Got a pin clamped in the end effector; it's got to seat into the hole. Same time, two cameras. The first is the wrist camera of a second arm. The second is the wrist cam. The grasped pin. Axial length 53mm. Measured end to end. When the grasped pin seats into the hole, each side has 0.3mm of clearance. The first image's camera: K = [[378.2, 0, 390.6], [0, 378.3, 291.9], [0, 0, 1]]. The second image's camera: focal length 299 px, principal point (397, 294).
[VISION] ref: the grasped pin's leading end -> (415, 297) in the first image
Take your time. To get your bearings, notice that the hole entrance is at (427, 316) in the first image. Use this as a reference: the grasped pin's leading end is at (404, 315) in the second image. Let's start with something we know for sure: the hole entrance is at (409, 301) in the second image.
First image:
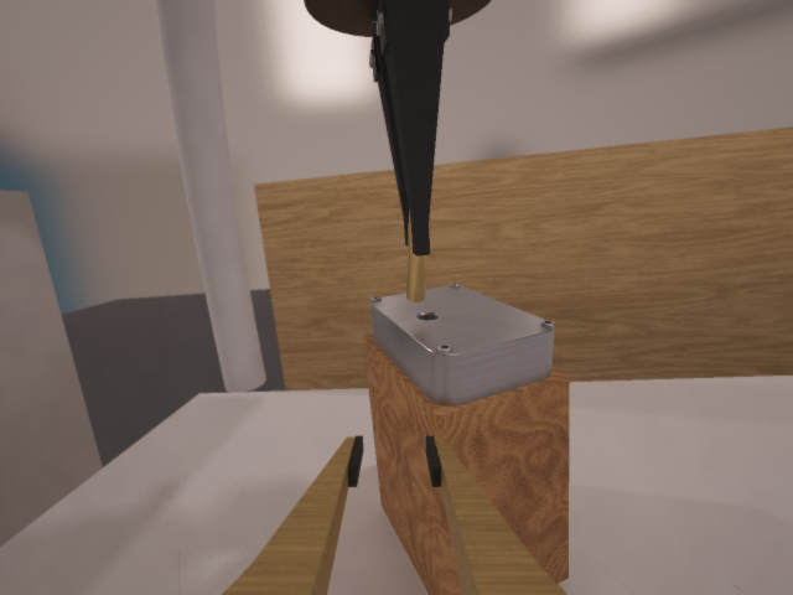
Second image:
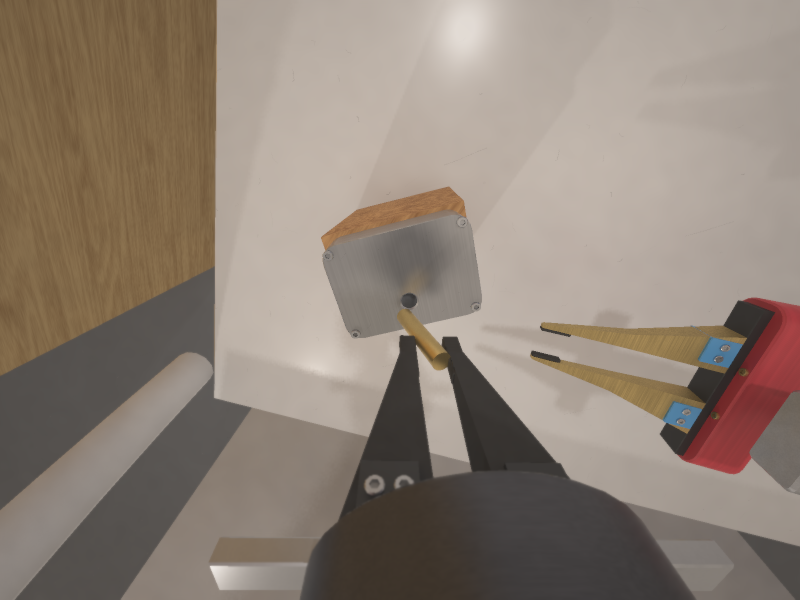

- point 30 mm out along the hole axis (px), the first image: (426, 263)
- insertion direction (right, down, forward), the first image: [0.05, 0.96, 0.28]
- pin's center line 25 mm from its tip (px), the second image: (419, 334)
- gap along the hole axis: 10.6 mm
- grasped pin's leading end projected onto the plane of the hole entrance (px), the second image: (403, 308)
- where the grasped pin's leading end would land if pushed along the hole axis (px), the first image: (416, 315)
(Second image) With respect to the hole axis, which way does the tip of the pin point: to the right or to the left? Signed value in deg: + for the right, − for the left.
-18
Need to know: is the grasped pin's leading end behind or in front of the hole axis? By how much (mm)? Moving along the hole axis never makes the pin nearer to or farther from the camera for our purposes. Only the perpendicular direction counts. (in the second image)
5.3 mm behind
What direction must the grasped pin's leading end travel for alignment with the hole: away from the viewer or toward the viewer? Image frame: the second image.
toward
